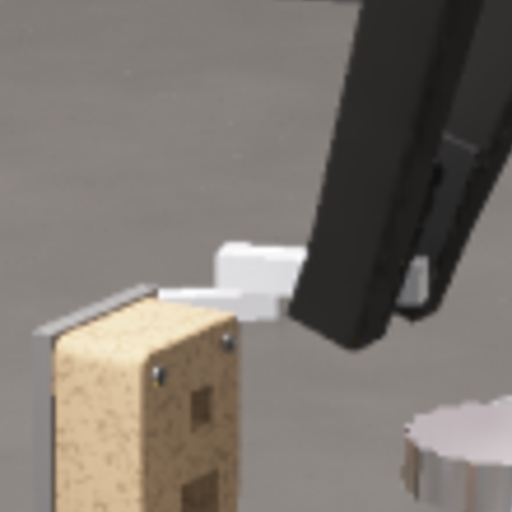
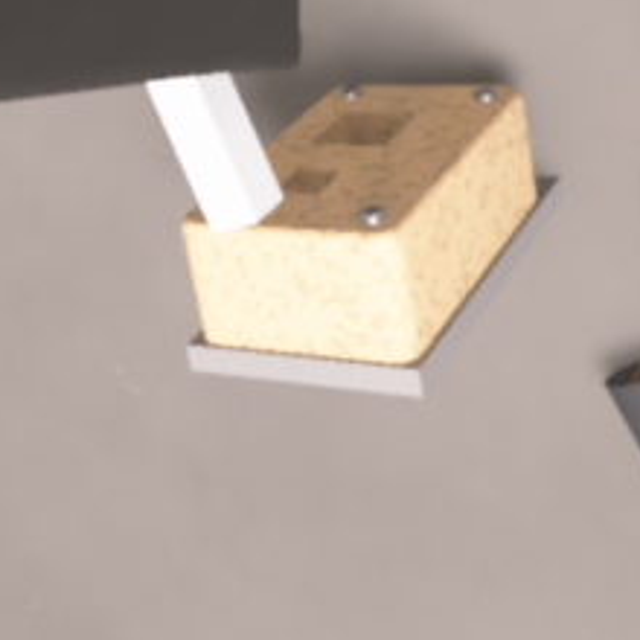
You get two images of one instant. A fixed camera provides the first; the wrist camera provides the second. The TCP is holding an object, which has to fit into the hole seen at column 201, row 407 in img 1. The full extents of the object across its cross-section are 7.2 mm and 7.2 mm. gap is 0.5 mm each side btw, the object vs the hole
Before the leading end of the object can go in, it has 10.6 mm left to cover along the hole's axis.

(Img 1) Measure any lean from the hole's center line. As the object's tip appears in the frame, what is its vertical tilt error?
Tip tilted down
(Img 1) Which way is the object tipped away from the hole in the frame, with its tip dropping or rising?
dropping
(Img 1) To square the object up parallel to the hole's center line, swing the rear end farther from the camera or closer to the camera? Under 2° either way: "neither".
closer
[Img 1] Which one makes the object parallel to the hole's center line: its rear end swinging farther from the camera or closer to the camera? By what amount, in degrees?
14° closer
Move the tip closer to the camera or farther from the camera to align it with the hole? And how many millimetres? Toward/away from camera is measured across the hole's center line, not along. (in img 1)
20 mm farther
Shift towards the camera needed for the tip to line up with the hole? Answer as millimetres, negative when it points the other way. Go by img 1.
-20
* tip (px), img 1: (222, 267)
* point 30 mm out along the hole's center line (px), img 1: (335, 433)
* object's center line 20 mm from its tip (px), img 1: (324, 274)
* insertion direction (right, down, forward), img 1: [-0.78, -0.17, 0.60]
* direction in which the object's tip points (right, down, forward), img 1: [-0.92, -0.09, 0.39]
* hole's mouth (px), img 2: (307, 181)
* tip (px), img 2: (248, 214)
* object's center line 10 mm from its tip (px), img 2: (218, 146)
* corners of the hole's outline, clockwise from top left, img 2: (272, 191), (296, 169), (342, 171), (319, 194)
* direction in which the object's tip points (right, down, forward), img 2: [0.39, 0.91, 0.15]
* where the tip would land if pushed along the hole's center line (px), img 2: (262, 286)
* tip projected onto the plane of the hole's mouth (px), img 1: (174, 259)
